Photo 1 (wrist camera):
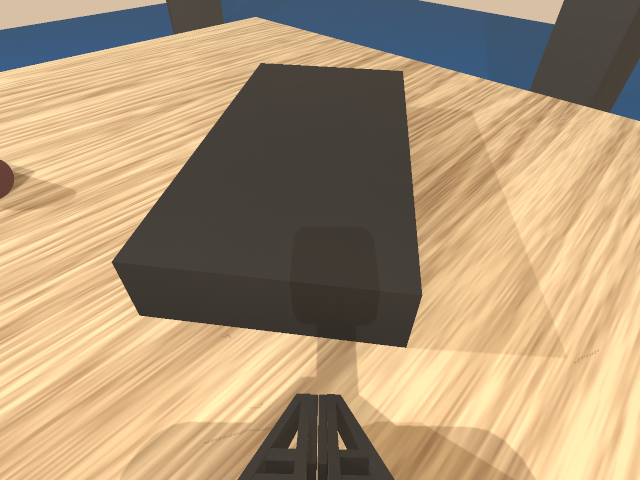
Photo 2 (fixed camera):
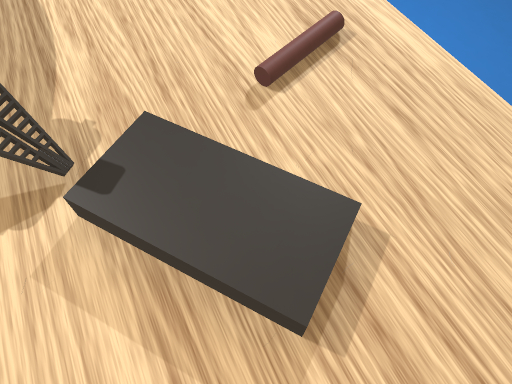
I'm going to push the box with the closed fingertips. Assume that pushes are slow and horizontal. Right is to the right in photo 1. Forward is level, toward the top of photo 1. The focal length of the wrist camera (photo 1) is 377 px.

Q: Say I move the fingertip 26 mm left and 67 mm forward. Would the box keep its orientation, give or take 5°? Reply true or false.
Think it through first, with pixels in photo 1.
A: The push goes from (318, 405) to (259, 254).
In photo 1, it goes mostly up.
The center of mass is at (309, 157). Projected to the push's height, it's at (309, 164).
The push's line passes left of the center of mass.
Pushing up, left of the center of mass, turns it clockwise.
Answer: false

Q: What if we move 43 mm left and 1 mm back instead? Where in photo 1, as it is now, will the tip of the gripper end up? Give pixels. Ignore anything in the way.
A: (179, 408)
